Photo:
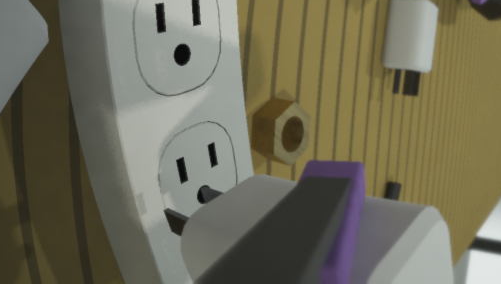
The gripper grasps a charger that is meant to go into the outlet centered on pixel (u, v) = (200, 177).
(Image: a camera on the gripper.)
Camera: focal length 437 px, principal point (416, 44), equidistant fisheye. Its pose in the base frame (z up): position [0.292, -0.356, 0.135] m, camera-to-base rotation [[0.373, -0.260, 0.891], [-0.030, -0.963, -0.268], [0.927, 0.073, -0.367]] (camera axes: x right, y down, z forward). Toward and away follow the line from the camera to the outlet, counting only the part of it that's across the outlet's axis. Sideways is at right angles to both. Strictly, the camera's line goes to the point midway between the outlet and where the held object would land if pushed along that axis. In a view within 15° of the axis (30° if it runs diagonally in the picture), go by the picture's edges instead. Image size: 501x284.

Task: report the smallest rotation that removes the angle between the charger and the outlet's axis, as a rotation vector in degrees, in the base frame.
[6, 3, 0]

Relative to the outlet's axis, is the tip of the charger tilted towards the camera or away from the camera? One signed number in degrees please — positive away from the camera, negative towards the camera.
+6

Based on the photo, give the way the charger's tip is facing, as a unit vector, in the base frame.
[0.05, -0.11, -0.99]

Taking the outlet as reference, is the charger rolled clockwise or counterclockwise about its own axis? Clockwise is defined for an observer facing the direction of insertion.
counterclockwise

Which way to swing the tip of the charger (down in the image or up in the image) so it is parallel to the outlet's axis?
up

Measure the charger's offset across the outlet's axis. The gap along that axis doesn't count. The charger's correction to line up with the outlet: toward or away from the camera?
Away

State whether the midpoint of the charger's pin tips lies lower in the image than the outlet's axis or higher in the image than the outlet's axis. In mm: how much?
lower, 13.4 mm

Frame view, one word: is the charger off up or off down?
down

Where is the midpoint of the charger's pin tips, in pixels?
(193, 225)

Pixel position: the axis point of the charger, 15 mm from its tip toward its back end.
(230, 240)

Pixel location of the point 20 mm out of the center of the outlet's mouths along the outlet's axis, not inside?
(248, 196)

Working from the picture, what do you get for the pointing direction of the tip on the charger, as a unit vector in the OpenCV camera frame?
[-0.90, 0.02, 0.44]

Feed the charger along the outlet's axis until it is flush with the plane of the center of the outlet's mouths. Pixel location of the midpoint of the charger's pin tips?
(161, 208)

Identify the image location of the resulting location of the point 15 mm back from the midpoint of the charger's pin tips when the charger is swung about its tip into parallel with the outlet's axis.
(233, 244)
